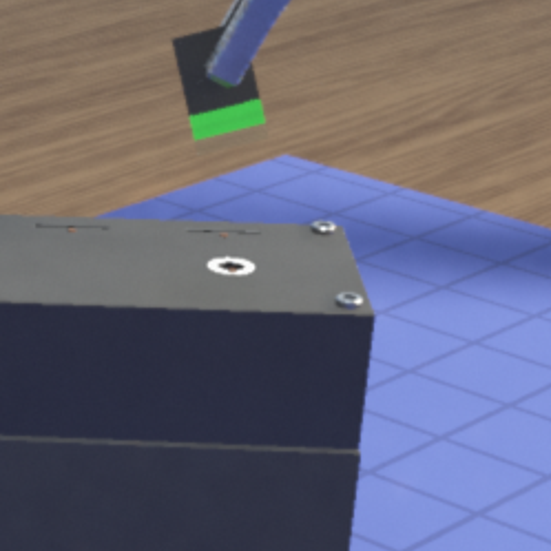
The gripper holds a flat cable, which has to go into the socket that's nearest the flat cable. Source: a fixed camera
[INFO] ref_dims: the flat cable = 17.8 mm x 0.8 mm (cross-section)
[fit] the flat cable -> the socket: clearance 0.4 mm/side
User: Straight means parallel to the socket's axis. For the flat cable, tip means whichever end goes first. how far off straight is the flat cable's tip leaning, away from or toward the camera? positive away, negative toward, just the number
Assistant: -9.1°

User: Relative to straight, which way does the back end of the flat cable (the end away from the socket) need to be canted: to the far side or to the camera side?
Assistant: Camera side

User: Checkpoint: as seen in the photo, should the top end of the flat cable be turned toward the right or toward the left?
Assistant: right

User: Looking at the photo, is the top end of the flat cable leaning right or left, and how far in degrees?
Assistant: Left, 17.3°

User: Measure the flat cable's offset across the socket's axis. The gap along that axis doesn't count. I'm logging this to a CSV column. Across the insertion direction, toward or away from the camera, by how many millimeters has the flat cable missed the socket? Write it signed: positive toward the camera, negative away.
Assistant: 5.0

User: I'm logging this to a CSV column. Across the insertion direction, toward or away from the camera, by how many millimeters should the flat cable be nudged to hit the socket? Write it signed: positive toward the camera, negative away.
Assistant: -5.0

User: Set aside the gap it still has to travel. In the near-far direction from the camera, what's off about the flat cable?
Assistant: It's too near the camera.
